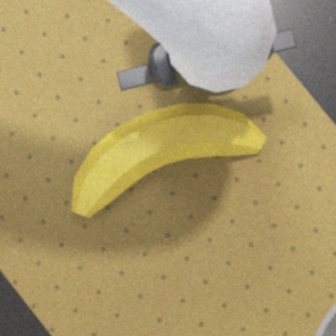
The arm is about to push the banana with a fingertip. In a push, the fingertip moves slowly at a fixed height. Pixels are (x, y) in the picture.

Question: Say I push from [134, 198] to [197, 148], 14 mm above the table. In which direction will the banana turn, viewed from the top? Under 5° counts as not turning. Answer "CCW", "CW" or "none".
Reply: CCW
